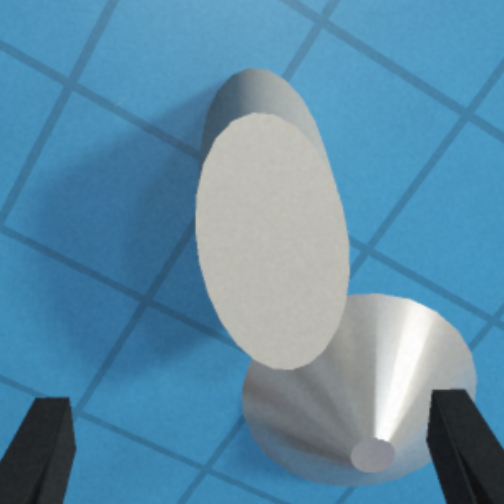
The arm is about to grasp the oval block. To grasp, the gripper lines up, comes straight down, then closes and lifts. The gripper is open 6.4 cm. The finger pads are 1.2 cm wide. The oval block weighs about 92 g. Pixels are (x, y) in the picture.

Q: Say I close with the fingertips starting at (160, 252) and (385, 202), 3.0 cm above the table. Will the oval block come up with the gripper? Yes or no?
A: Yes
